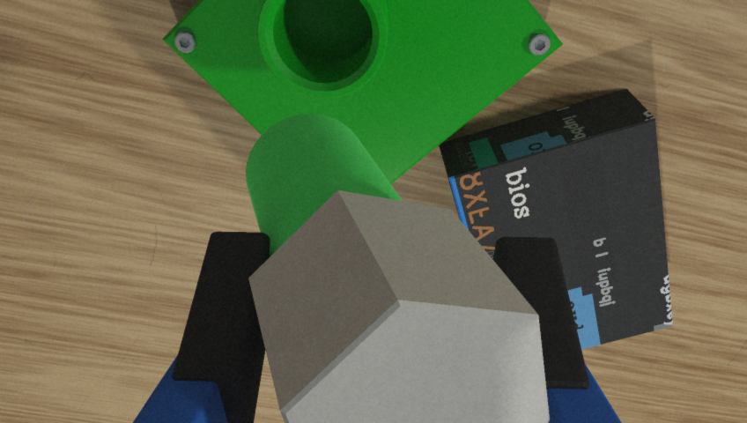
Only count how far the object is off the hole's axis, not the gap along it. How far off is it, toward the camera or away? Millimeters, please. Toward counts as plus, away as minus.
-16 mm
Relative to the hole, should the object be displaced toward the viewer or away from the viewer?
Toward the viewer
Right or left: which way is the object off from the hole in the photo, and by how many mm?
Right, 5 mm
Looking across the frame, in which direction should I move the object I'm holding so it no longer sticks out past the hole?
To the left.
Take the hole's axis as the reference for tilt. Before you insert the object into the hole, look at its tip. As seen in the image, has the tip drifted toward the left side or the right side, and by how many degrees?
The left side, 17 degrees
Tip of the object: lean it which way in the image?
Right
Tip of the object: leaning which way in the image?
Left
